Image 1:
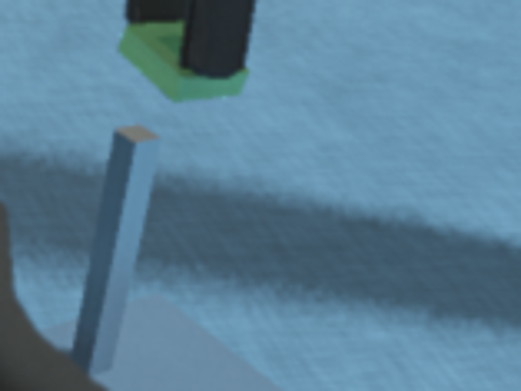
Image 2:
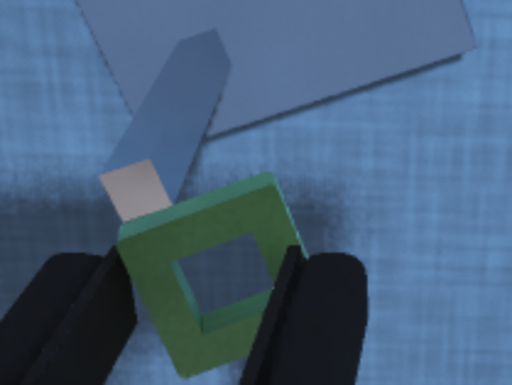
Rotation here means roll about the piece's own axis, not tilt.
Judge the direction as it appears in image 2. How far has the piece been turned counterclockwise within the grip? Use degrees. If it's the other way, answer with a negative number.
17
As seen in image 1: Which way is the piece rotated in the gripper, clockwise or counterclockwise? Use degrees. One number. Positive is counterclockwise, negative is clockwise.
17
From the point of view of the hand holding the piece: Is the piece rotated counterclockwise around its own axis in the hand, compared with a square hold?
yes
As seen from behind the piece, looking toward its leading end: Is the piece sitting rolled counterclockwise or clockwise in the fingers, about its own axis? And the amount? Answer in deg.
counterclockwise, 17°
